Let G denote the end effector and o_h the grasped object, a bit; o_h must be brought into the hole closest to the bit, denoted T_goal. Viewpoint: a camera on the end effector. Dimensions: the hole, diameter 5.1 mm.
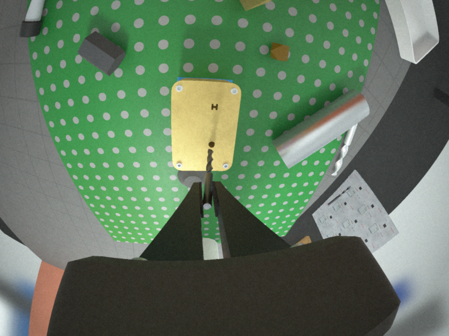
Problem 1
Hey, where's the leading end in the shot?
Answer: [210, 150]
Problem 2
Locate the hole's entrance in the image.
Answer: [211, 144]
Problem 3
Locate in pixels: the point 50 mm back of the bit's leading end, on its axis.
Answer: [207, 193]
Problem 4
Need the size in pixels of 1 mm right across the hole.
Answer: 1.3
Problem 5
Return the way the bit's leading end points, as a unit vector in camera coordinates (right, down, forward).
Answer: [-0.03, -0.51, 0.86]
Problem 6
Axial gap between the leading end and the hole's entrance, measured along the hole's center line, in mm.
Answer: 3.9 mm
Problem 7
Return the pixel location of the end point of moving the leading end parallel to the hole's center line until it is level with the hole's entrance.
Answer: [210, 148]
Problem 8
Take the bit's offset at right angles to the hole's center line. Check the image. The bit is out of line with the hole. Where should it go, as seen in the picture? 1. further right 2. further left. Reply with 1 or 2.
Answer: 1
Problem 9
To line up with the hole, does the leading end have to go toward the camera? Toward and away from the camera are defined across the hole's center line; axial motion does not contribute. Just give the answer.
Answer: Yes
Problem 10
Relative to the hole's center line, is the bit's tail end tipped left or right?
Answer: Left
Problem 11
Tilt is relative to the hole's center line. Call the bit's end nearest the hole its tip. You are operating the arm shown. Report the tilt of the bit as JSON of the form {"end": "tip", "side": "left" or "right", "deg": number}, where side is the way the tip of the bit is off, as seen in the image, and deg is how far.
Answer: {"end": "tip", "side": "right", "deg": 6.0}
